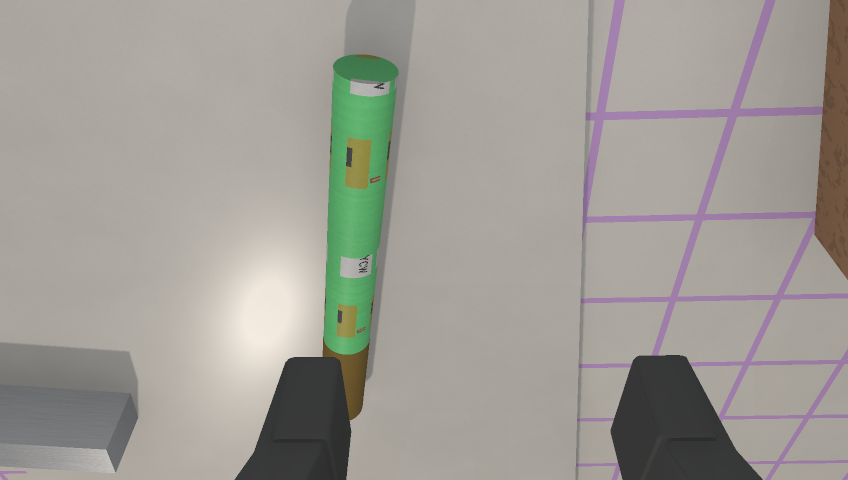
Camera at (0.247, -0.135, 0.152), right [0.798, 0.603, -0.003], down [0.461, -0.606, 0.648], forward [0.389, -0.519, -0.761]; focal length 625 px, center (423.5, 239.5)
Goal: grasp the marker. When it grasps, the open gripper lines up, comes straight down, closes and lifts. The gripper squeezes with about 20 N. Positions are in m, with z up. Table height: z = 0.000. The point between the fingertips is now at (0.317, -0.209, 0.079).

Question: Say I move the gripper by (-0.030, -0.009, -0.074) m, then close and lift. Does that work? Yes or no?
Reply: Yes

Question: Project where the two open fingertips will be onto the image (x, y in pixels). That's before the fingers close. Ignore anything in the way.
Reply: (262, 147) and (456, 145)

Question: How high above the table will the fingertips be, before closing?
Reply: 0.005 m
